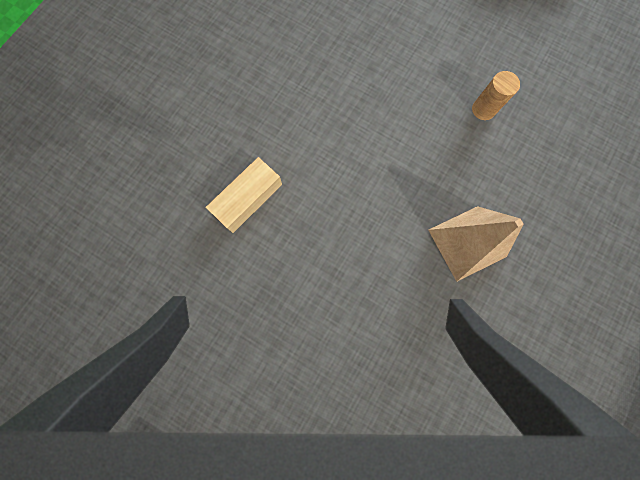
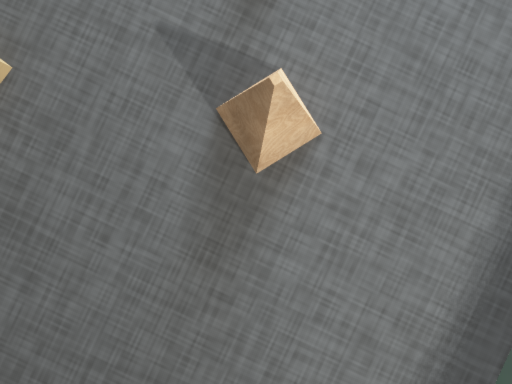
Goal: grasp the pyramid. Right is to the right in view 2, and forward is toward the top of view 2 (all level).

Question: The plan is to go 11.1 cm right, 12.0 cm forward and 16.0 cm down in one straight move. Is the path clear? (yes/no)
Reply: no
